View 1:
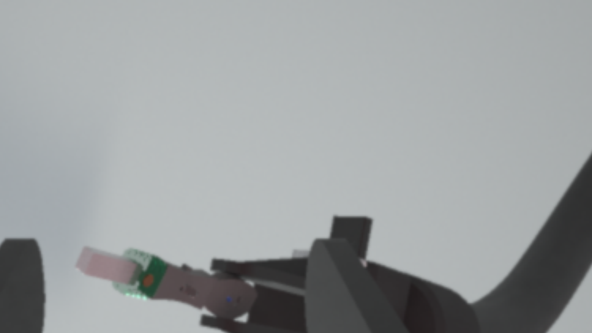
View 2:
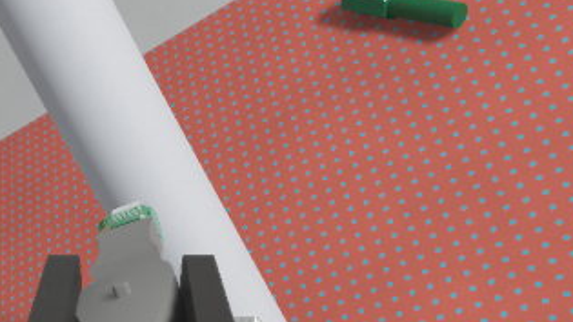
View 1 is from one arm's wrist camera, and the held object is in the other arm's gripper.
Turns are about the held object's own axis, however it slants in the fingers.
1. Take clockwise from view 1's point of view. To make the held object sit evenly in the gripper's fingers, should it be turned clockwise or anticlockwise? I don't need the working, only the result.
Anticlockwise
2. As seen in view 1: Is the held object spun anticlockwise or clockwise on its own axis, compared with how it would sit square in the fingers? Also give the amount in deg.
Clockwise, 19 deg
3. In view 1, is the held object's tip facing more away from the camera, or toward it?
Toward
